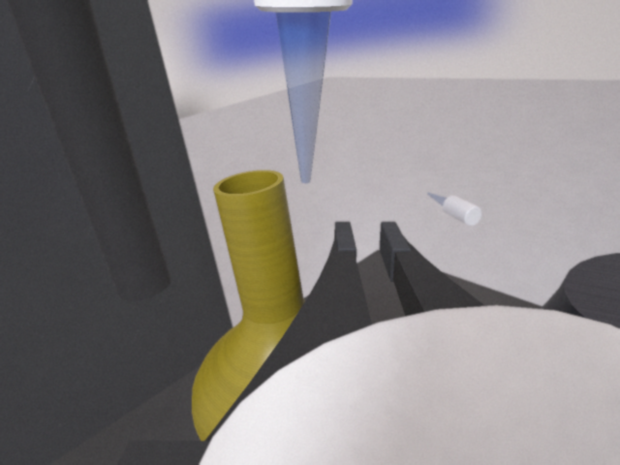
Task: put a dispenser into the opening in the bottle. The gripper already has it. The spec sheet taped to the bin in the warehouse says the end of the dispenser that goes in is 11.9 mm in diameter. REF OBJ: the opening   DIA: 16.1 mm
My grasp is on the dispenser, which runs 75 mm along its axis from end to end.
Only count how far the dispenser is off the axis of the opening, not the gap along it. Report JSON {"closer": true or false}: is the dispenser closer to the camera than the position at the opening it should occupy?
{"closer": true}
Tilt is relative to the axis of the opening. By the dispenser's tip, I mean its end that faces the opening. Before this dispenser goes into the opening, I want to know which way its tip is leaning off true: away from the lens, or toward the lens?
Away from the lens
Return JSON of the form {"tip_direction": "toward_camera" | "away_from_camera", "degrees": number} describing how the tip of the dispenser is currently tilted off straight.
{"tip_direction": "away_from_camera", "degrees": 3}
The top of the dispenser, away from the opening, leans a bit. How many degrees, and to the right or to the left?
7° to the right
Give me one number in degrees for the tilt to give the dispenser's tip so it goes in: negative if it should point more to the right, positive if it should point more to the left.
-7°
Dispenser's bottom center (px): (305, 181)
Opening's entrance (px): (248, 182)
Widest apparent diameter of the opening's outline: 60 px
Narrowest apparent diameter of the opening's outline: 20 px
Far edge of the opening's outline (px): (248, 172)
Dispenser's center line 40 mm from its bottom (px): (303, 5)
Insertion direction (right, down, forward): [0.13, 0.89, 0.44]
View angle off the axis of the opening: 71°
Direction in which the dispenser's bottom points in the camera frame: [0.01, 0.88, 0.48]
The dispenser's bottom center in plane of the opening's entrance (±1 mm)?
Yes
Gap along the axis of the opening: 0 mm
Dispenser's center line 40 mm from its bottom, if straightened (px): (280, 6)
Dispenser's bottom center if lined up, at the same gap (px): (248, 181)
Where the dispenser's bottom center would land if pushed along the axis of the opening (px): (305, 182)
